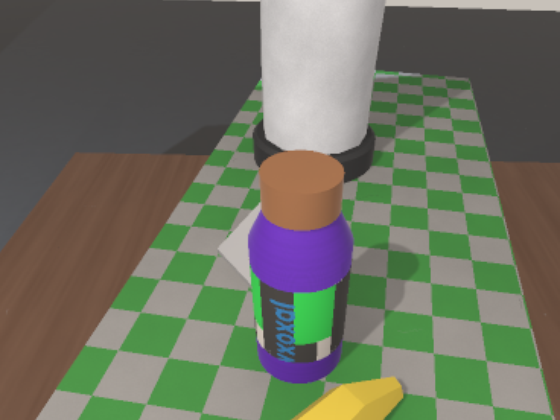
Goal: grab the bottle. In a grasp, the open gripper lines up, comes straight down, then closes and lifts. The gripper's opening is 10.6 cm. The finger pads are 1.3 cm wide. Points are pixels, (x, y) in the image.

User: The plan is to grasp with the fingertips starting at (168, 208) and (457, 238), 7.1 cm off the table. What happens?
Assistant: It's held firmly, and lifts cleanly.
